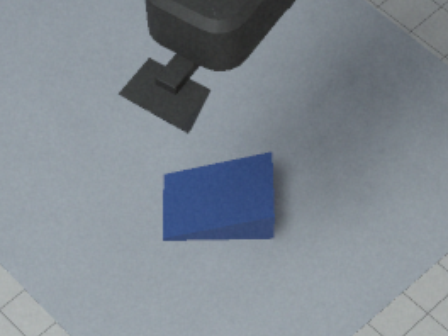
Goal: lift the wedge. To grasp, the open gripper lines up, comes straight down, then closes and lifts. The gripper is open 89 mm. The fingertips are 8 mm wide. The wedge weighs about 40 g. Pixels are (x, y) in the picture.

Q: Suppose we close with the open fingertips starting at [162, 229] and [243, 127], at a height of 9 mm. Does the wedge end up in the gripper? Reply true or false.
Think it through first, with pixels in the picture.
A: Way in: clear.
The fingers overlap it by 5 mm from their tips.
They meet a corner or a slope.
That's too steep for friction to hold.
Answer: false
